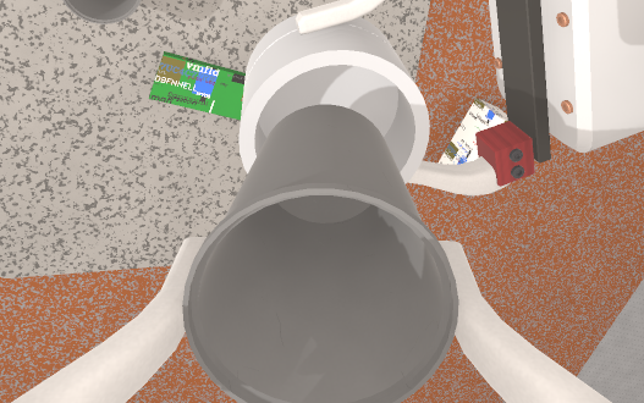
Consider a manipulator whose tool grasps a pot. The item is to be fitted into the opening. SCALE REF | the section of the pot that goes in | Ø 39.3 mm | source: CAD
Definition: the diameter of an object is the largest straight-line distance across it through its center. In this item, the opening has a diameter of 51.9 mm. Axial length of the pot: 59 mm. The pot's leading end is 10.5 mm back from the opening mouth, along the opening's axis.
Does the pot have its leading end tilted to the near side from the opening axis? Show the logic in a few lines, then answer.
If it were straight, the pot would be seen about 35° from end-on
It's seen about 27° from end-on
Its tail end leans 35 - 27 = 8° to the near side, so its leading end points to the far side
=> No
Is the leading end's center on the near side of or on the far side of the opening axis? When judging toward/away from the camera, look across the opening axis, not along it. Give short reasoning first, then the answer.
Leading end at (325, 166), opening at (336, 139)
Gap along the axis ≈ 10.5 mm
Pushed straight in, it lands at (321, 146)
Its miss has a component of 4.4 px to the far side
Scale that way ≈ 2.68 px/mm
Offset = 4.4 / 2.68 = 1.6 mm
=> Far side
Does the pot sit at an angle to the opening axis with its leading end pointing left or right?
Right
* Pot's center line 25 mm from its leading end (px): (324, 212)
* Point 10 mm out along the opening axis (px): (340, 156)
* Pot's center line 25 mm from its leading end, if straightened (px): (335, 223)
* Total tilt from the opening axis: 10 degrees
